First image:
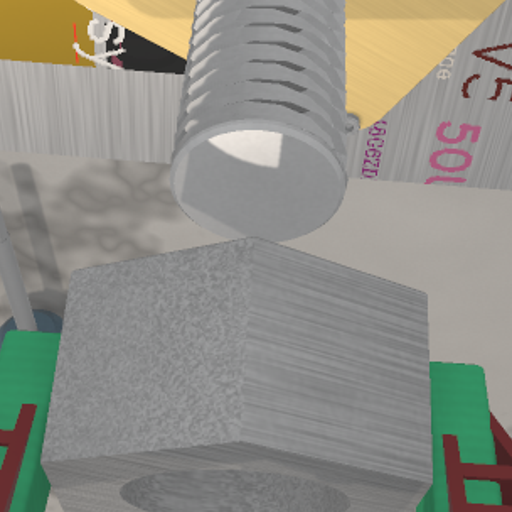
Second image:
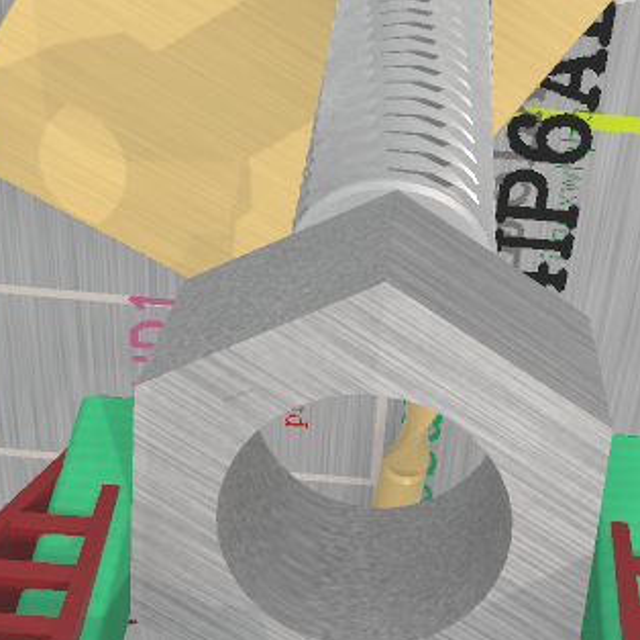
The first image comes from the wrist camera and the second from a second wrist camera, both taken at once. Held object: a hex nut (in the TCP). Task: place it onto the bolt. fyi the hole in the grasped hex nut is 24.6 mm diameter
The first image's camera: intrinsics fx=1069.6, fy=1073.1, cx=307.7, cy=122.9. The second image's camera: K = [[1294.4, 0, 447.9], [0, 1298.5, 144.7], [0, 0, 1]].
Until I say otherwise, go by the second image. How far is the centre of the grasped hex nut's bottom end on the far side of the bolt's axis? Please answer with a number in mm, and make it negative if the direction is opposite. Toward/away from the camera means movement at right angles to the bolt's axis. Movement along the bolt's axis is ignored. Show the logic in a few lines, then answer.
The second image: leading end at (378, 400), bolt at (390, 270)
The first image: leading end at (247, 319), bolt at (257, 189)
Let g be the gap along the axis, d the offset away from the second image's camera, and s the offset to the right in the second image
s ≈ 0.0 mm
In the second image it looks 12.7 mm out along the axis: 0.62 g + 0.79 d = 12.7
In the first image it looks 15.1 mm out along the axis: 0.74 g - 0.67 d - 0.01 s = 15.1
Solving: g = 20.4 mm, d = 0.0 mm
Answer: 0.0
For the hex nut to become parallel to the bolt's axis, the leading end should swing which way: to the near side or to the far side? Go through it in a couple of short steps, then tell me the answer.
Leading end at (378, 400)
20 mm back along its center line: (364, 522)
If it were straight, that would be at (363, 566)
The difference has a component of 38.0 px to the near side
At about 8.1 px/mm, that's 38.0 / 8.1 = 4.7 mm
Its tail end leans asin(4.7 / 20) = 14° that way, so its leading end points to the far side
Answer: near side
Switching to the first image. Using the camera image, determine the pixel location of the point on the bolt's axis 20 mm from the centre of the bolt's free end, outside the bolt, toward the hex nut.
(247, 316)
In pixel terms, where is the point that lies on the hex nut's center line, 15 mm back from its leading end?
(239, 449)
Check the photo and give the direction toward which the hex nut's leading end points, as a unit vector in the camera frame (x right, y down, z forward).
[0.03, -0.84, 0.54]
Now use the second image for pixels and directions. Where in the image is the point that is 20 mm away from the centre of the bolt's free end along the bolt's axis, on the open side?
(378, 396)
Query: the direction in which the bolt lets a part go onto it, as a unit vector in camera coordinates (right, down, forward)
[0.02, -0.54, 0.84]
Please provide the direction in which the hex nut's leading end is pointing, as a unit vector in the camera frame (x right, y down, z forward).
[0.01, -0.32, 0.95]
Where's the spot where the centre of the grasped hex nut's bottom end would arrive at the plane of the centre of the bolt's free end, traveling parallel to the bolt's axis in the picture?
(390, 270)
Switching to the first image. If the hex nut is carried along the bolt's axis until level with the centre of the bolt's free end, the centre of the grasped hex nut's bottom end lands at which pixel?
(257, 189)
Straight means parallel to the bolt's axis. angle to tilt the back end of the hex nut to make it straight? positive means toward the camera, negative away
+14°
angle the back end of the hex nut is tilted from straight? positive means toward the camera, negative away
-14°
